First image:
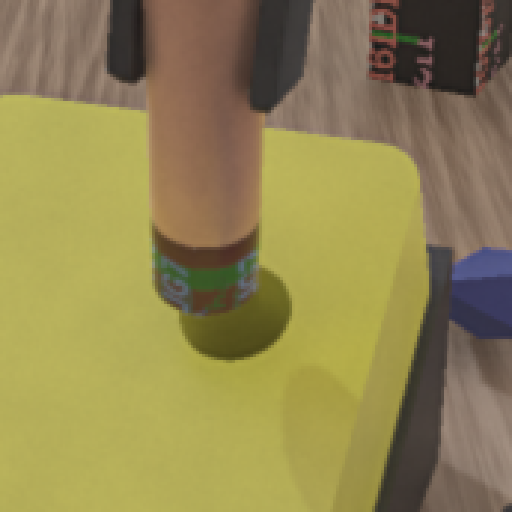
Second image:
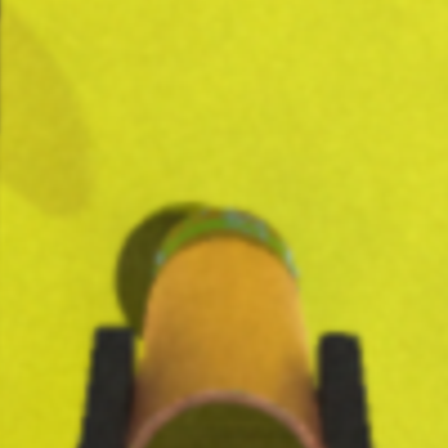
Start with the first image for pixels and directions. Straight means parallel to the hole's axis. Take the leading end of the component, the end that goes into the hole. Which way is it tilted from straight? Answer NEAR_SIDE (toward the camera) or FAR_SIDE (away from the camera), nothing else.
NEAR_SIDE
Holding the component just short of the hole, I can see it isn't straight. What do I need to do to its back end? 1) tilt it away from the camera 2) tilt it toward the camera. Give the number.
2
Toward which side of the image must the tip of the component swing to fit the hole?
Right
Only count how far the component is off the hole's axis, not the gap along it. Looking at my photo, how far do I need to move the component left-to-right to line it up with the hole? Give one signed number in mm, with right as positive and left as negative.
+3 mm
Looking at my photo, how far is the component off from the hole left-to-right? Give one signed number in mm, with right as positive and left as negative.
-3 mm
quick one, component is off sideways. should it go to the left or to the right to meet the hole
to the right
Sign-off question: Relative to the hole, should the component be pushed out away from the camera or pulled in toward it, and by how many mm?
In toward the camera, 2 mm
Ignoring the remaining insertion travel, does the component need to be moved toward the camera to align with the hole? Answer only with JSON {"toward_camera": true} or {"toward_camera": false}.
{"toward_camera": true}
